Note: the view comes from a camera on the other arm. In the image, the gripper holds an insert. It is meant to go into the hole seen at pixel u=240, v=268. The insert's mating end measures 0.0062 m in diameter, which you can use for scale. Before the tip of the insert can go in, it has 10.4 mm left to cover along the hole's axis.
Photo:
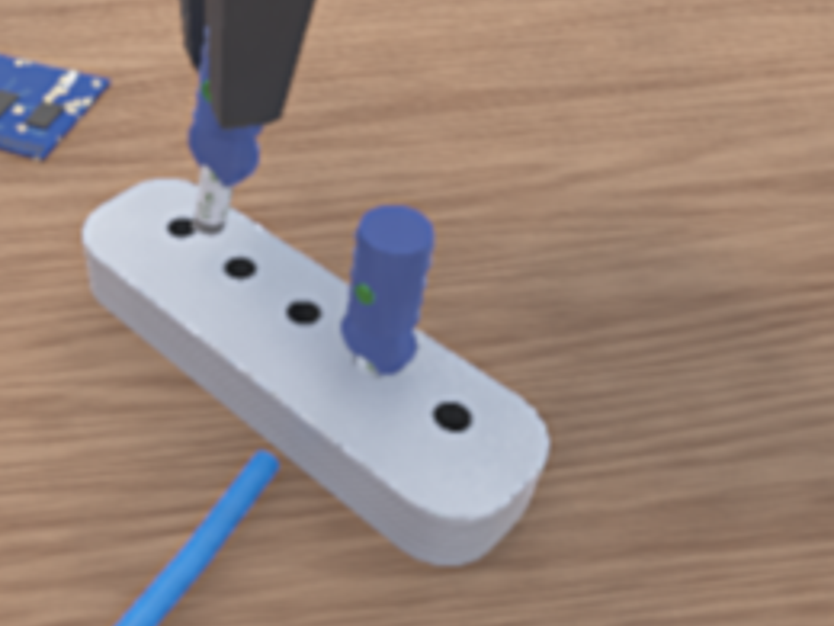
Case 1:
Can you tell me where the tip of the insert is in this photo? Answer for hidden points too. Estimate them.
[208, 225]
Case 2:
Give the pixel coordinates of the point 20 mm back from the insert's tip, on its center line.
[223, 146]
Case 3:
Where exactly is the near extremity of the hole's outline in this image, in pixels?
[240, 280]
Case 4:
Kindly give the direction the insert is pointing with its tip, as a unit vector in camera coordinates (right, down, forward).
[-0.10, 0.66, 0.75]
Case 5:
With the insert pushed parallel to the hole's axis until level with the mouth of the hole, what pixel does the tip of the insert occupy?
[209, 264]
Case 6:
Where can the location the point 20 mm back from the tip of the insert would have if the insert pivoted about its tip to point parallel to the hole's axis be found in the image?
[207, 141]
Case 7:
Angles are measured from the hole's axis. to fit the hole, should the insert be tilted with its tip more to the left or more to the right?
right
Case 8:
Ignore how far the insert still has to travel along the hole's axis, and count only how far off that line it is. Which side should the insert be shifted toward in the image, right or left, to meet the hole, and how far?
Right, 6.1 mm
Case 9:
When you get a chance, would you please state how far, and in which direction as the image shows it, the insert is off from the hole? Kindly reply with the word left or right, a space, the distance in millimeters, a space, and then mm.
left 6.1 mm
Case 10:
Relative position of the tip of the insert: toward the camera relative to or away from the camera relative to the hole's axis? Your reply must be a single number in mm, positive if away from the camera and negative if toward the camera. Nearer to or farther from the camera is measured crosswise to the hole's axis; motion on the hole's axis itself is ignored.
+1.0
